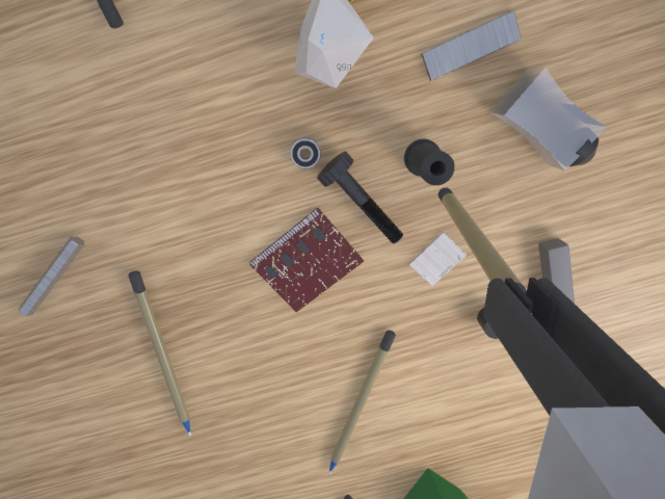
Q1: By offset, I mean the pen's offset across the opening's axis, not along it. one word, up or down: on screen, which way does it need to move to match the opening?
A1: up
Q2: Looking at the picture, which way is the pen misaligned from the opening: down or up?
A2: Down
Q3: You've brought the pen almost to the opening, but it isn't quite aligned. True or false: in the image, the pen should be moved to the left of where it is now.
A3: True
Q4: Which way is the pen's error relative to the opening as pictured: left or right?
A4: Right
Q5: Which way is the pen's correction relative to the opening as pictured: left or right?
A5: Left
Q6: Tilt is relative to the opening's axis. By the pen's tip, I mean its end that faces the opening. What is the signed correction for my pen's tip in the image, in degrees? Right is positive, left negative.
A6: -6°
